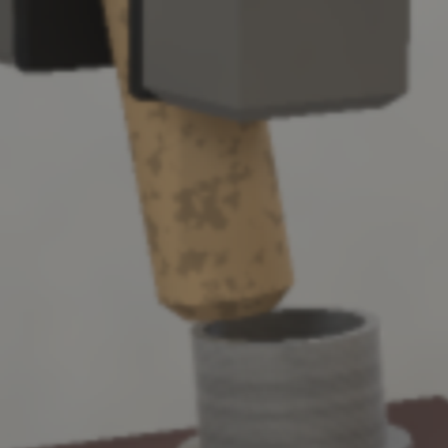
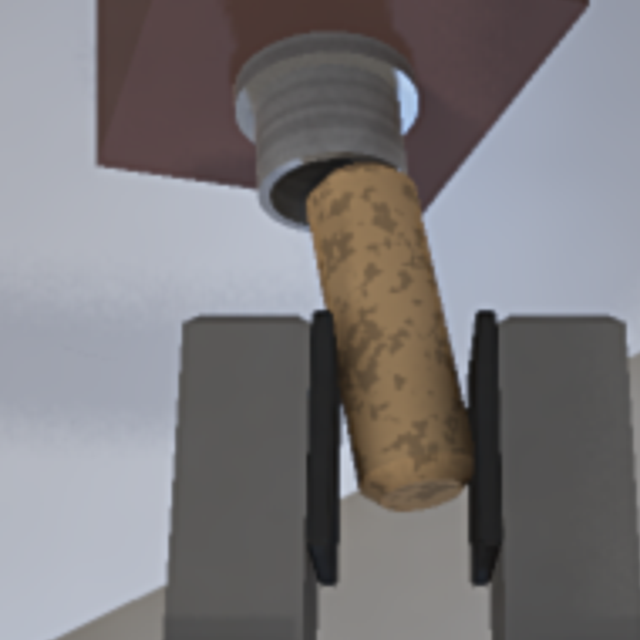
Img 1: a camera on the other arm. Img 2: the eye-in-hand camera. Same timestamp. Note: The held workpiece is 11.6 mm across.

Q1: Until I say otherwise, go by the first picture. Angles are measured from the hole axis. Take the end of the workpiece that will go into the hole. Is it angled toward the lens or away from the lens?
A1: Toward the lens
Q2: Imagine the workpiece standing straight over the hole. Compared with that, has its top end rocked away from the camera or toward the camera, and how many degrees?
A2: Away from the camera, 3 degrees.
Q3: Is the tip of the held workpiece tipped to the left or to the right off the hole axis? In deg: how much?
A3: right, 5 degrees
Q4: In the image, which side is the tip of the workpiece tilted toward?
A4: Right
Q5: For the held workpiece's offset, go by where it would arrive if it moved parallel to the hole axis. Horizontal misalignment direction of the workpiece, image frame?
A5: left
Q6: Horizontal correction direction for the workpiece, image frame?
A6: right
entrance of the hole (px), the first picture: [285, 325]
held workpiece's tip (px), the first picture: [230, 312]
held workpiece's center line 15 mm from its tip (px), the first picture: [200, 138]
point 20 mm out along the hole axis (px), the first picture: [268, 93]
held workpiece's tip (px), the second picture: [358, 185]
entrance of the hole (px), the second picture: [333, 194]
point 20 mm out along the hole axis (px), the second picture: [346, 363]
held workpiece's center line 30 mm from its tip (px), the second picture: [411, 446]
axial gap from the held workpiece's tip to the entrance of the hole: 1 mm
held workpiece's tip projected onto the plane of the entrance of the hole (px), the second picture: [357, 174]
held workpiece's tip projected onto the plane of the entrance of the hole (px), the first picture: [231, 328]
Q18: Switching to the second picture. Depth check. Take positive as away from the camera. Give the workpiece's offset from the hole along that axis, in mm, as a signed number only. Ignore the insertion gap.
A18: -4
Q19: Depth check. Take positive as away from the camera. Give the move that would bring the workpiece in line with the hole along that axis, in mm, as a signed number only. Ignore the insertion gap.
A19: +4
